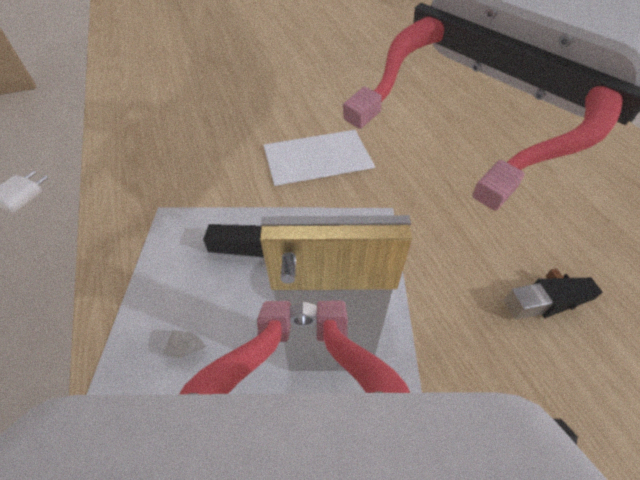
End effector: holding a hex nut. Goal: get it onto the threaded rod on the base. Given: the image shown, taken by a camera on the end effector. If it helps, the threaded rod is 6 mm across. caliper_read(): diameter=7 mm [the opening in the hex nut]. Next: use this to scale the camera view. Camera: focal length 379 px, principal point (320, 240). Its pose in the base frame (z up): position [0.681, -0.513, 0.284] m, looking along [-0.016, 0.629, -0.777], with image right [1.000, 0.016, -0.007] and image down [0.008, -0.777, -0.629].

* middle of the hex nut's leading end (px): (303, 308)
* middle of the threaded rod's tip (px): (287, 279)
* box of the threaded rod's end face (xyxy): [280, 275, 295, 283]
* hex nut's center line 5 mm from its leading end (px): (303, 320)
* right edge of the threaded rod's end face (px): (295, 280)
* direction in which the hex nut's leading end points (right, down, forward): [-0.03, -0.78, 0.63]
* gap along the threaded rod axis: 14.2 mm
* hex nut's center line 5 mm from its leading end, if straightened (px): (303, 320)
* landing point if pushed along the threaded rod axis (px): (304, 276)
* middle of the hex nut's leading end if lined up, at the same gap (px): (285, 311)
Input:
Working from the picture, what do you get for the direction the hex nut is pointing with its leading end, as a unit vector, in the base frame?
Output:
[-0.05, 1.00, 0.00]
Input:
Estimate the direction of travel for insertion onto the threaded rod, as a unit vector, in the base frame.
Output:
[-0.02, 1.00, 0.00]
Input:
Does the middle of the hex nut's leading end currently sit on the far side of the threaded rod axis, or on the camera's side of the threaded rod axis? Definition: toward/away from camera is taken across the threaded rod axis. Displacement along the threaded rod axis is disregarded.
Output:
camera's side
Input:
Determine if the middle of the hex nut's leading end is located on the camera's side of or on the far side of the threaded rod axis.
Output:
camera's side
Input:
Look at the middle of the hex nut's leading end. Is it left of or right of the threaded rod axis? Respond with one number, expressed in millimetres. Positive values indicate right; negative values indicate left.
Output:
6.5
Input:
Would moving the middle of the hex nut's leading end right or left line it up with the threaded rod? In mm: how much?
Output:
left, 6.5 mm
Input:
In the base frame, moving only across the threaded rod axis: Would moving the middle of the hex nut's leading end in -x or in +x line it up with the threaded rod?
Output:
-x
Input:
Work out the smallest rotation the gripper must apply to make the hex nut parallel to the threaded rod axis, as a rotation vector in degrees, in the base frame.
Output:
[0, 0, -2]
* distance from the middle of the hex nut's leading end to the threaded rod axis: 7.0 mm
